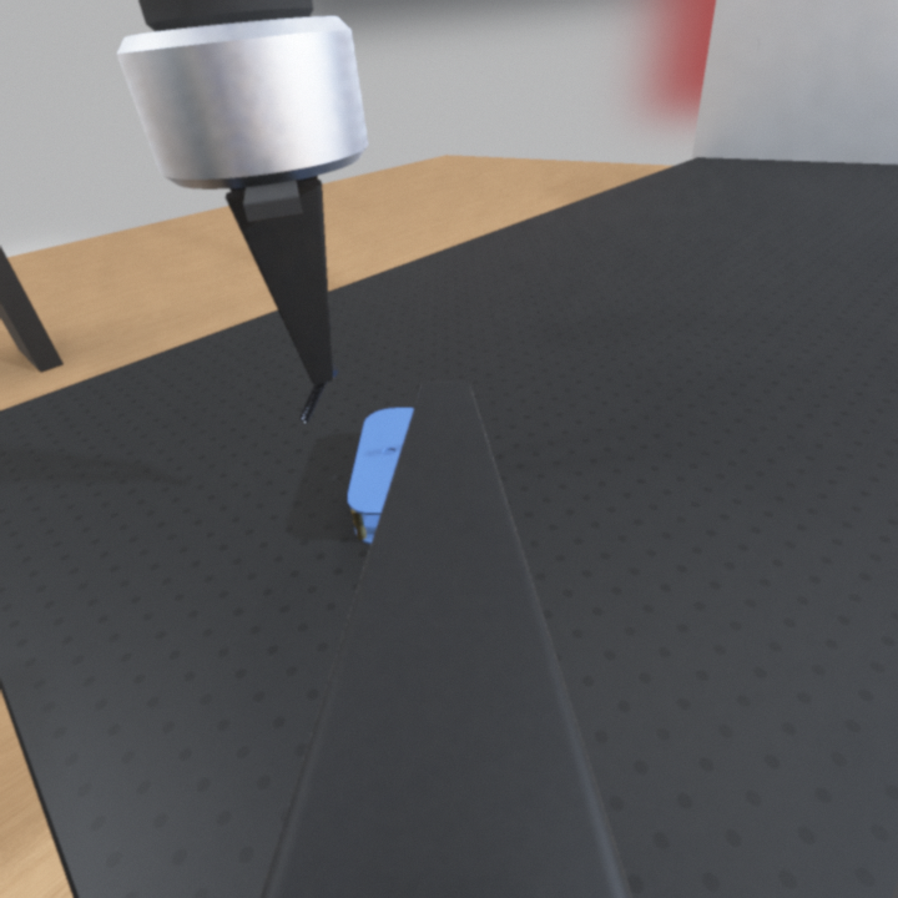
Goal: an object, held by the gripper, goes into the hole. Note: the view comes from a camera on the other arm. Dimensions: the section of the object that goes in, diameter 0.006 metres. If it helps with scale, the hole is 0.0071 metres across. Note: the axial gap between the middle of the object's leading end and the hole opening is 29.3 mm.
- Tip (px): (304, 419)
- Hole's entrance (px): (388, 451)
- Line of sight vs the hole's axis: 56°
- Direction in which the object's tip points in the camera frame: [-0.48, 0.79, 0.39]
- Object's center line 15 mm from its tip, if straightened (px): (297, 395)
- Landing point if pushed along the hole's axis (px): (315, 462)
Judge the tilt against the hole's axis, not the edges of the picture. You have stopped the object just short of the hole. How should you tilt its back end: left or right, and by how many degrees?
Left, 34°
